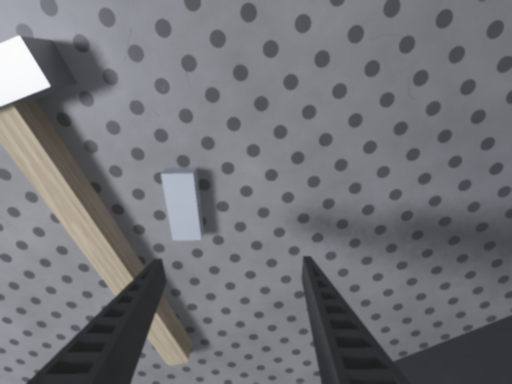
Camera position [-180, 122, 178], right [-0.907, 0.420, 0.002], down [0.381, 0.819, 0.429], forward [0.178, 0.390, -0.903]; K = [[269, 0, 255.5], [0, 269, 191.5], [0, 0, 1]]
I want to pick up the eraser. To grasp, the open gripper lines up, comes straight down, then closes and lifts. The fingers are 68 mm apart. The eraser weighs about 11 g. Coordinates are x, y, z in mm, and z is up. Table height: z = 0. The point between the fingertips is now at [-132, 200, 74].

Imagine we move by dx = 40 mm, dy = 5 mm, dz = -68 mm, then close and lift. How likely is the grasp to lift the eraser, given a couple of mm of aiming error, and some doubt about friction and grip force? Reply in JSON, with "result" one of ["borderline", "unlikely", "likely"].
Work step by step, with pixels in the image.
Open fingertips: [150, 230] and [240, 228]
Their height above the table: 7 mm
Way in: clear.
The fingers overlap it by 5 mm from their tips.
Width at the pads: 22 mm
Once gripped, the pads press on it head-on.
Weight: about 11 g
Center of mass: [184, 205], 21 mm horizontally from the middle of where it's gripped
The pads can hold that.
Answer: {"result": "likely"}

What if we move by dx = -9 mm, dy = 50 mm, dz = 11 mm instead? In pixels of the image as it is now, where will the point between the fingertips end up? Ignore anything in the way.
[290, 345]

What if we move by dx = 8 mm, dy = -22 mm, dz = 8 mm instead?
[193, 251]
